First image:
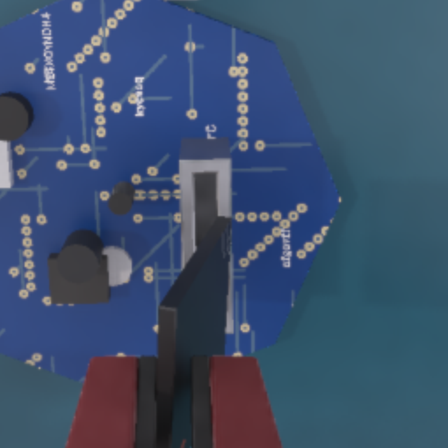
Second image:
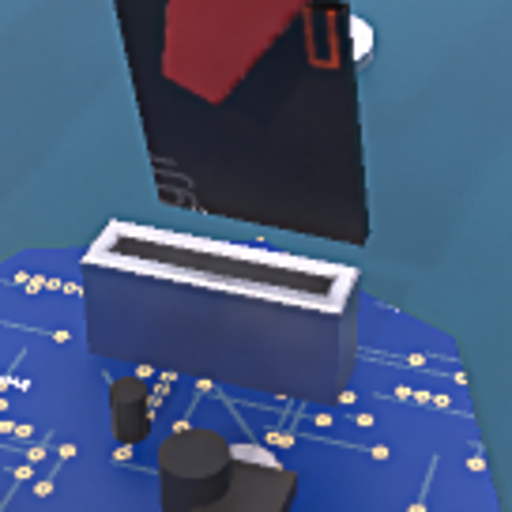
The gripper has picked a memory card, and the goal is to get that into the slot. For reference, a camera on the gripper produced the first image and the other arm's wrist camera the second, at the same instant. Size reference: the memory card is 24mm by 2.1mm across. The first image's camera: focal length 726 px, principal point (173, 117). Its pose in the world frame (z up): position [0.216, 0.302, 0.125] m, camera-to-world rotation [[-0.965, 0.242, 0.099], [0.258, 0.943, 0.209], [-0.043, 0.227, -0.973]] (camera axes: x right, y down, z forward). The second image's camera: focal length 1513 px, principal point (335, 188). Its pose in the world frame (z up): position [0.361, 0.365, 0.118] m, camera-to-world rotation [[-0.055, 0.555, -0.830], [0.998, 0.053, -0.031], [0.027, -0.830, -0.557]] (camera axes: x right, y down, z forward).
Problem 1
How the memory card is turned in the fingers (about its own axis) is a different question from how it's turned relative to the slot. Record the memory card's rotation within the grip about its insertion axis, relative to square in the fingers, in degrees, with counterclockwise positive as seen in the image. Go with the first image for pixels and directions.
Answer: -2°
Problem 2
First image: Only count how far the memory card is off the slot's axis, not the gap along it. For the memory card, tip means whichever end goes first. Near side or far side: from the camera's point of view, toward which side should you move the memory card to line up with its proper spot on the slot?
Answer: Near side
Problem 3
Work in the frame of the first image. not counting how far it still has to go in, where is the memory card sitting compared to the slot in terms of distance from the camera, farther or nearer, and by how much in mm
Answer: farther, 4.3 mm
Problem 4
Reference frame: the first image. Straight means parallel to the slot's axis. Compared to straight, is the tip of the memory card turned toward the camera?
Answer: No
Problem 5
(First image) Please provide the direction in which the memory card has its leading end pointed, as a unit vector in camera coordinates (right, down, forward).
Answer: [0.27, -0.19, 0.95]
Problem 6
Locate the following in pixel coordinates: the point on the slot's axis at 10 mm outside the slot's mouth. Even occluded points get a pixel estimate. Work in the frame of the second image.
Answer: (219, 187)
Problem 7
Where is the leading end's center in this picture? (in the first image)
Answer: (221, 290)
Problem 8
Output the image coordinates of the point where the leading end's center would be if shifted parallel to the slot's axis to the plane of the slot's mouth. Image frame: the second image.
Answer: (263, 258)
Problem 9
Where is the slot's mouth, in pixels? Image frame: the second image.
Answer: (220, 262)
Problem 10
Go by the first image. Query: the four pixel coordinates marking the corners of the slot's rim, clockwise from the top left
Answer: (193, 174), (216, 173), (219, 322), (197, 322)
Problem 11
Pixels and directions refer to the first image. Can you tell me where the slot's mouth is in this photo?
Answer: (206, 250)
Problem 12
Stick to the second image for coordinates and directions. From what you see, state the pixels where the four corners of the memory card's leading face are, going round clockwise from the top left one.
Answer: (167, 191), (370, 234), (363, 248), (160, 204)
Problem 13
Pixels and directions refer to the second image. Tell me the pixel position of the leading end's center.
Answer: (263, 219)
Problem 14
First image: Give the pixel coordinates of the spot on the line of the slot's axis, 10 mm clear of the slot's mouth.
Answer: (207, 277)
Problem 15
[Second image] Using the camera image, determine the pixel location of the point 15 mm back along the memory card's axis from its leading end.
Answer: (247, 119)
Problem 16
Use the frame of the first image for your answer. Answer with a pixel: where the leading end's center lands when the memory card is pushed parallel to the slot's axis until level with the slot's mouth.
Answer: (220, 274)
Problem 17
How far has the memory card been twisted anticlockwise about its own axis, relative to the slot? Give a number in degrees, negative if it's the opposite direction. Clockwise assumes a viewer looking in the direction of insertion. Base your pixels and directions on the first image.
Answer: -3
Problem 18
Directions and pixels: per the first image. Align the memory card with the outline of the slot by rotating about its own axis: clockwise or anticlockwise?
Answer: anticlockwise
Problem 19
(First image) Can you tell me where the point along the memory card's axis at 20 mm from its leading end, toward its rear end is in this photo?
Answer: (189, 354)
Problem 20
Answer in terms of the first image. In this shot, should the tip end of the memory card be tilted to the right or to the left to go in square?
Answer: It should be tilted to the left.
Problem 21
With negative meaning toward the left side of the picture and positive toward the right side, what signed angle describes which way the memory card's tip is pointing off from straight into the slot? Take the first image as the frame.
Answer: +13°
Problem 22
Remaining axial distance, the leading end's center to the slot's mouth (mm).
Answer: 5.4 mm
